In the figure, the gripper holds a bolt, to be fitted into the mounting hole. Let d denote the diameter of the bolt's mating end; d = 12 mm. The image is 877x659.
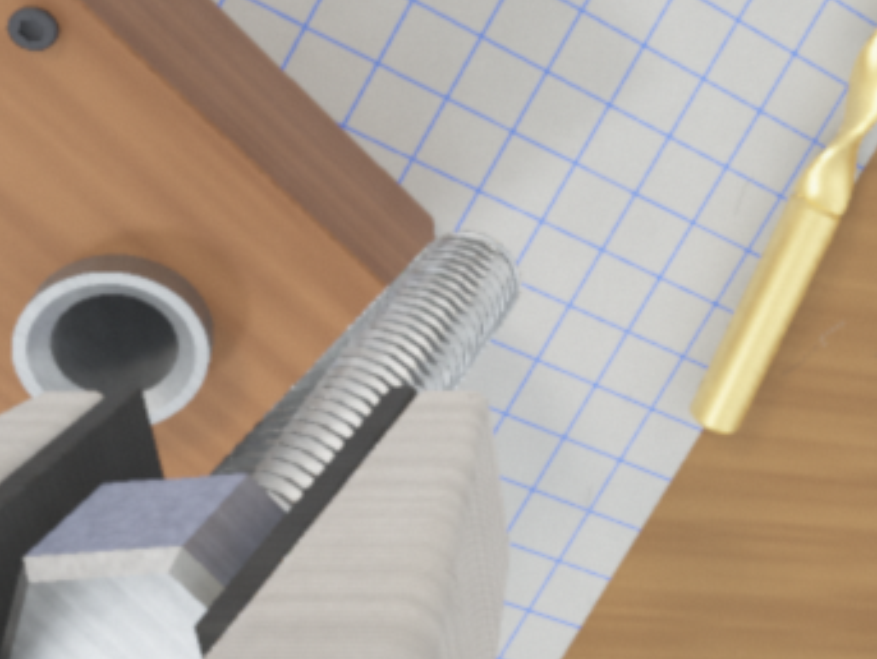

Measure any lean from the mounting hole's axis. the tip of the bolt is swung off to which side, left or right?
right
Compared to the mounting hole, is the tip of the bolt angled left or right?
Right.
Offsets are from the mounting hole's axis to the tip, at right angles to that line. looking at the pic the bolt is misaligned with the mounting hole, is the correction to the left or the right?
to the left
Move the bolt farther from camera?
Yes
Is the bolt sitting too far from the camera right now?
No
